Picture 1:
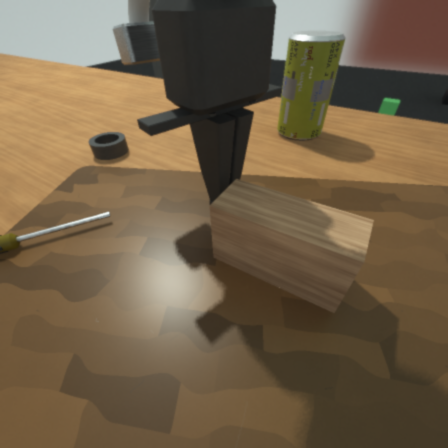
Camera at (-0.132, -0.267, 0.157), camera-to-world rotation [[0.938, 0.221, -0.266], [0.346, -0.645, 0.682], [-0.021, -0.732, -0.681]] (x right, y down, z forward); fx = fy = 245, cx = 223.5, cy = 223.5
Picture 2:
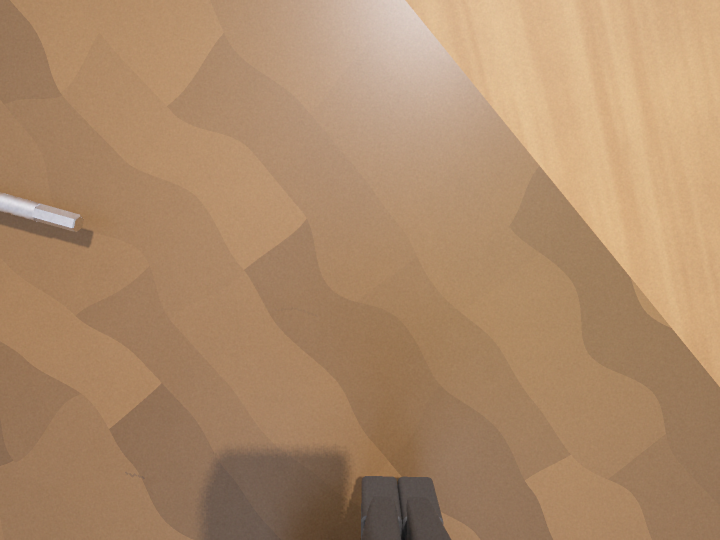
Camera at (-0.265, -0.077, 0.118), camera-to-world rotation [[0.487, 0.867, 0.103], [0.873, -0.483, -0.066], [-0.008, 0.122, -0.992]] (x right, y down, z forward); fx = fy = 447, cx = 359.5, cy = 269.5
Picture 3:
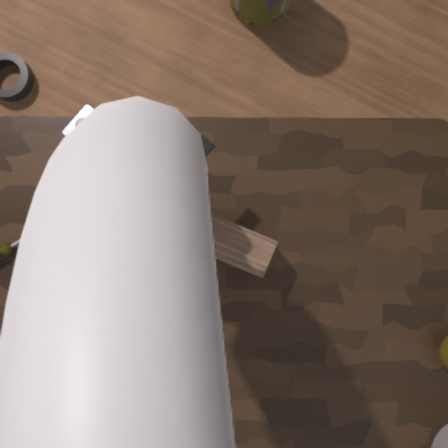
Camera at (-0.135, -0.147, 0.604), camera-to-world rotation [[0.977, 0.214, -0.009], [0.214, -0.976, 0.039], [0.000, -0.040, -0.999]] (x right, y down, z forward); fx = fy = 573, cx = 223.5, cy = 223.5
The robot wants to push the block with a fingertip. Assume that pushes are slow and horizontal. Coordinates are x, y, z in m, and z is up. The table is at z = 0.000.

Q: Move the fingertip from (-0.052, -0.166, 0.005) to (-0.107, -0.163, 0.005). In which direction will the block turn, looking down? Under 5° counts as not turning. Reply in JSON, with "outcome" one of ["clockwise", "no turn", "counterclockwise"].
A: {"outcome": "clockwise"}
